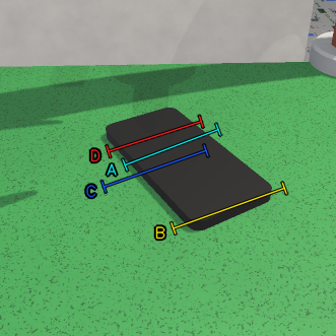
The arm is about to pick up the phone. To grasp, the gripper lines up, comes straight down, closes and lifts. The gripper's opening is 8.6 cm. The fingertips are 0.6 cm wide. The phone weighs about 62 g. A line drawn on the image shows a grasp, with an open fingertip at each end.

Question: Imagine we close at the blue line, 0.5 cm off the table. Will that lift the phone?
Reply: No.
